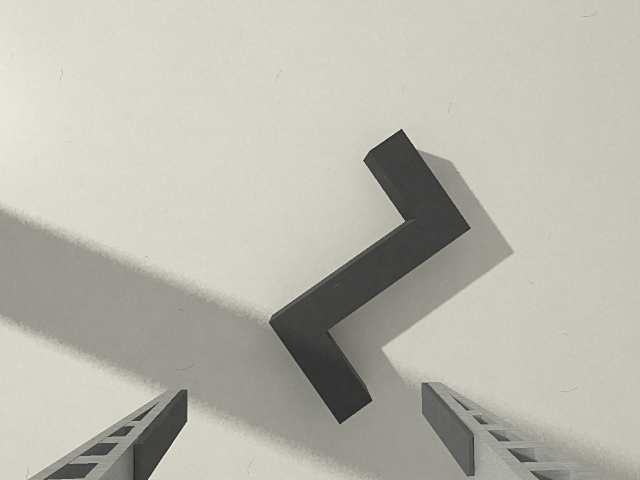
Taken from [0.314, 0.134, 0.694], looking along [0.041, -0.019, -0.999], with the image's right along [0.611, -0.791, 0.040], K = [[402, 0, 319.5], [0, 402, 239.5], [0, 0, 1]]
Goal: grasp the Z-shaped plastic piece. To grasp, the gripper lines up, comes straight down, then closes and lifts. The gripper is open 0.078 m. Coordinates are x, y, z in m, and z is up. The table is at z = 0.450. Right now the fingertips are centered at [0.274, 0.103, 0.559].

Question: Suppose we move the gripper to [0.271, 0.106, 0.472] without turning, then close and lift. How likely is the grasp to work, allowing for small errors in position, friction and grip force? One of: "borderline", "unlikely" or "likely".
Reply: borderline
